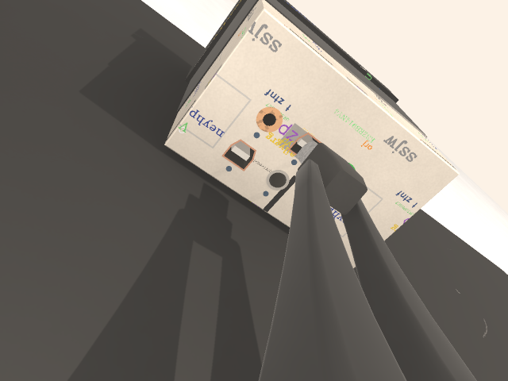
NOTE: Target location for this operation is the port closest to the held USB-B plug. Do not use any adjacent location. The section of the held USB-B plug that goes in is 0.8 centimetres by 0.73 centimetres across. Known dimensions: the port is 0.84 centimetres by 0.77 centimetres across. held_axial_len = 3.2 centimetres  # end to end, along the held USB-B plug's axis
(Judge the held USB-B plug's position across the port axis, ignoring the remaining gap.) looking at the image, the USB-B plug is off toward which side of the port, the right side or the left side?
the right side

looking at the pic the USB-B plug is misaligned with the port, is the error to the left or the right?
to the right

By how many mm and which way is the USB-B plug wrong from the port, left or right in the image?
0.9 mm right

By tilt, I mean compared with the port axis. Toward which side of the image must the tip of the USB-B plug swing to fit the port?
Right

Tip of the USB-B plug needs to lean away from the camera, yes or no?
No

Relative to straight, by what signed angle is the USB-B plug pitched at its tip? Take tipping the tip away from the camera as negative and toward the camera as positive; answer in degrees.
-3°
